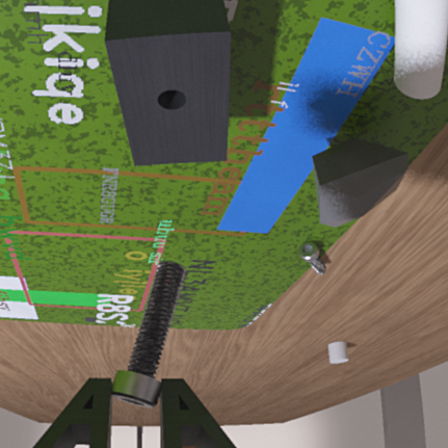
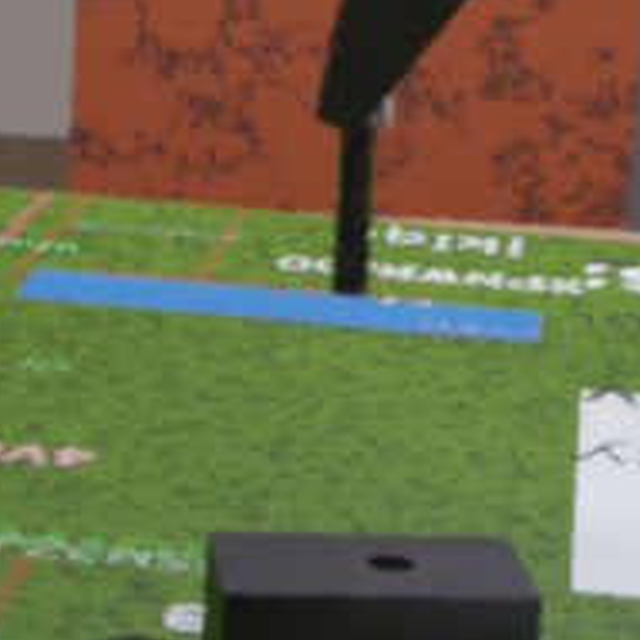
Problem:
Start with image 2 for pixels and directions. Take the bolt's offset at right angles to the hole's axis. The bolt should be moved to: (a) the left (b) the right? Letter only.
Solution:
b
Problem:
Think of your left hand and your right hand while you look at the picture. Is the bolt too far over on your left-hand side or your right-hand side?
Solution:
It's too far over on the left-hand side.
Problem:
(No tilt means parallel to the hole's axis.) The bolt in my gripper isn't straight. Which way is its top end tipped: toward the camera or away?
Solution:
Away from the camera.
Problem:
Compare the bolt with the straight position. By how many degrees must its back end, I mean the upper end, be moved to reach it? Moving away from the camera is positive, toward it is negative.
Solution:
-16°
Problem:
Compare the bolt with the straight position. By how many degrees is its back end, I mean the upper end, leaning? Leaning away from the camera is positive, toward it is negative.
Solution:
+16°
